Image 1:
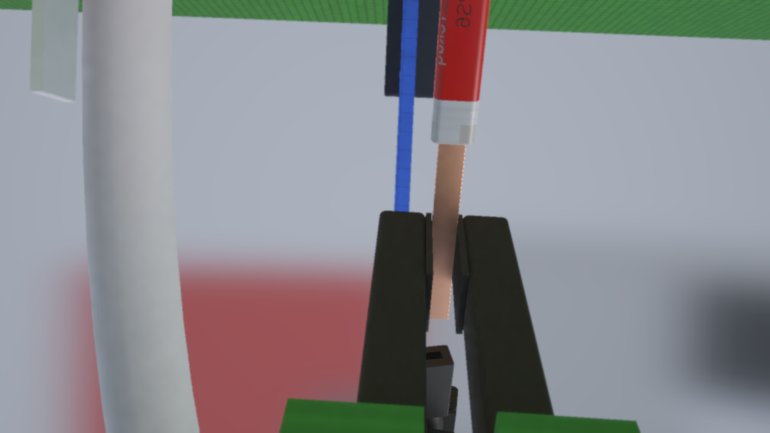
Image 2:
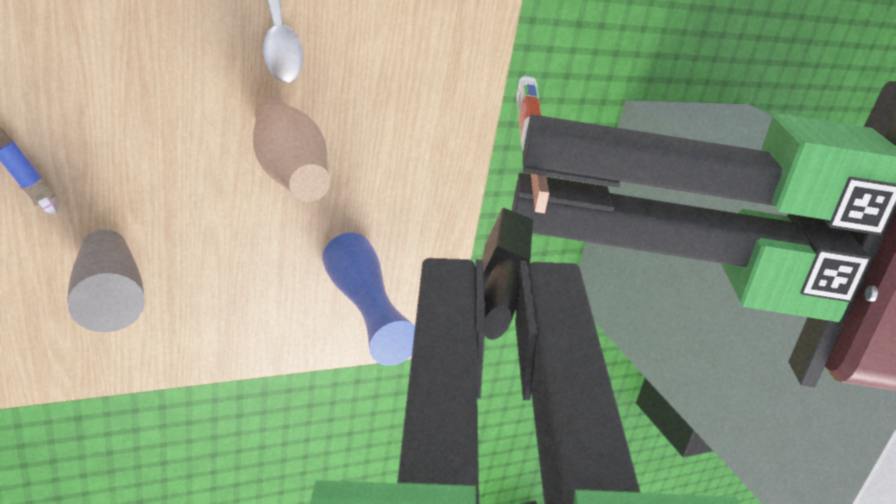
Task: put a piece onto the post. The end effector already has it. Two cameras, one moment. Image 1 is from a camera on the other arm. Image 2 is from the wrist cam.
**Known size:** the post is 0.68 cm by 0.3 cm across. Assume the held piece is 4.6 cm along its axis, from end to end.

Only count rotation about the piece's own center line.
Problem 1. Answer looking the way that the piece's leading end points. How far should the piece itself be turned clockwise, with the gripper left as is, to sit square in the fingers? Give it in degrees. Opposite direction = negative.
-19
